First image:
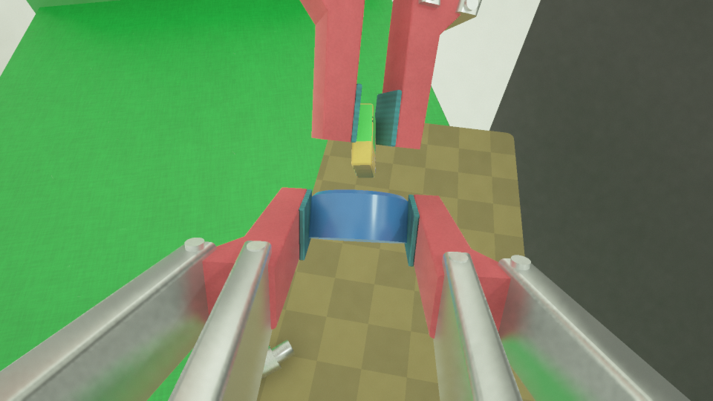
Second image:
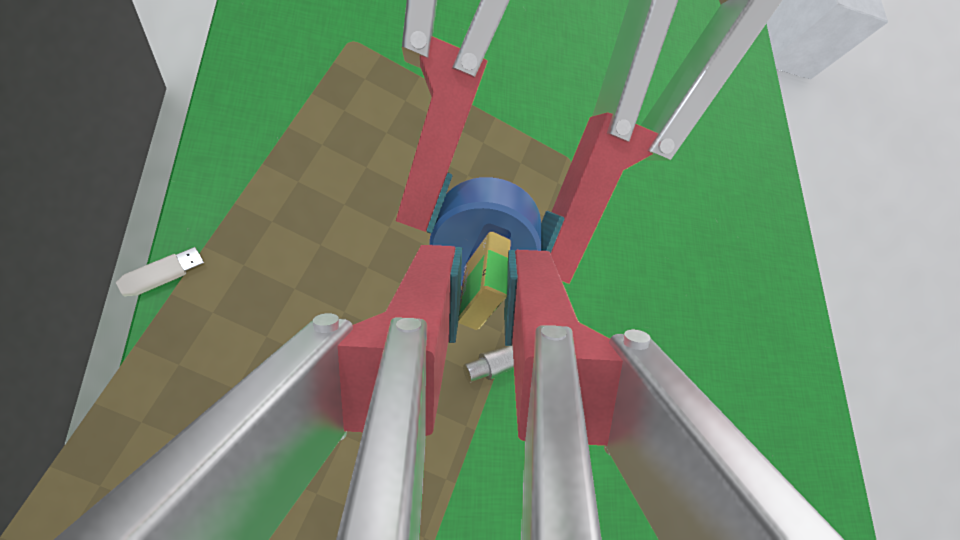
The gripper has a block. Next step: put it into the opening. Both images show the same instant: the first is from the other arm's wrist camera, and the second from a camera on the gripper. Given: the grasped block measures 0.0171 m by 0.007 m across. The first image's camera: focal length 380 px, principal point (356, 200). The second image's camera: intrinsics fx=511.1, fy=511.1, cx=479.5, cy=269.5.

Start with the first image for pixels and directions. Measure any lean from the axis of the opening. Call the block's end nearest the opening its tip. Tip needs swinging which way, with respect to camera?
Away from the camera.
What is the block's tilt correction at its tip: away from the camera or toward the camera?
The tip needs 4.4° away from the camera.
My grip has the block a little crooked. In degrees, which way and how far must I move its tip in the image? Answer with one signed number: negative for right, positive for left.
1.6°
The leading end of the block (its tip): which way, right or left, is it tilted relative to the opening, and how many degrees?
Right, 1.6°
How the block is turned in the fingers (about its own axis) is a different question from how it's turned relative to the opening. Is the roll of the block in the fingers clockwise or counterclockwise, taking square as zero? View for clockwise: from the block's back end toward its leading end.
clockwise
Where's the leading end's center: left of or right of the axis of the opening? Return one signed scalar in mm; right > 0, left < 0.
1.5
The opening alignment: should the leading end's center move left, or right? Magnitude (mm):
1.5 mm left
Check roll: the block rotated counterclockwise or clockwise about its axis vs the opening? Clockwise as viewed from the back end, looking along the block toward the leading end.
clockwise
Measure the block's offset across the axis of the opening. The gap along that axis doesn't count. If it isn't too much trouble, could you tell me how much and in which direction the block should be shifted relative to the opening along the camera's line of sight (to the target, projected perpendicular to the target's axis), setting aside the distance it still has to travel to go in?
4.7 mm away from the camera
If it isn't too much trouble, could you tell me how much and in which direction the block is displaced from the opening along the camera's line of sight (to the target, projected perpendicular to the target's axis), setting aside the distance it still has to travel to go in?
4.7 mm toward the camera
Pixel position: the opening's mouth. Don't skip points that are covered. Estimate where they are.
(358, 196)
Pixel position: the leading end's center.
(363, 171)
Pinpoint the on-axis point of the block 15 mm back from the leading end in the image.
(364, 132)
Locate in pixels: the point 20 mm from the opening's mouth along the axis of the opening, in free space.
(361, 143)
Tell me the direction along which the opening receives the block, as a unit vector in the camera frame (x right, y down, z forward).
[-0.05, 0.99, -0.13]
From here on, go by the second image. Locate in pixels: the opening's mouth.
(487, 249)
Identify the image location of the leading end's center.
(487, 253)
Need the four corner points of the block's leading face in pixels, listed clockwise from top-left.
(491, 231), (509, 240), (483, 273), (466, 266)
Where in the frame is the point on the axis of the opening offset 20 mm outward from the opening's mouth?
(482, 292)
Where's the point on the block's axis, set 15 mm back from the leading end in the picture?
(482, 290)
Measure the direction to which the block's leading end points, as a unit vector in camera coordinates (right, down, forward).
[0.09, -0.69, 0.71]
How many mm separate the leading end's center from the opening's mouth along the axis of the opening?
8.3 mm
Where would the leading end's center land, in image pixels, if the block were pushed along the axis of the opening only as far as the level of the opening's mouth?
(489, 237)
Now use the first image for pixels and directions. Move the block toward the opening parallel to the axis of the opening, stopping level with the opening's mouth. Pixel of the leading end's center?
(362, 194)
